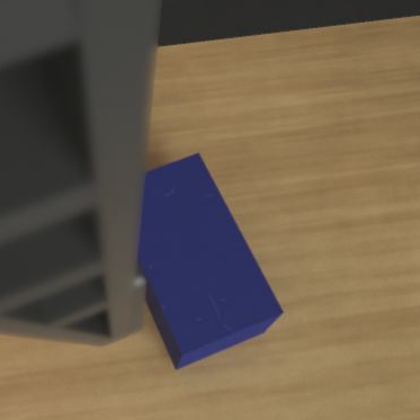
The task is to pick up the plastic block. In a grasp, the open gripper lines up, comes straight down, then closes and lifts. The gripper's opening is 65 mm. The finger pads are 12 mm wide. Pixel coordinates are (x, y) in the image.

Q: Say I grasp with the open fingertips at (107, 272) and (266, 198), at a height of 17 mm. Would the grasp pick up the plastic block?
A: Yes.
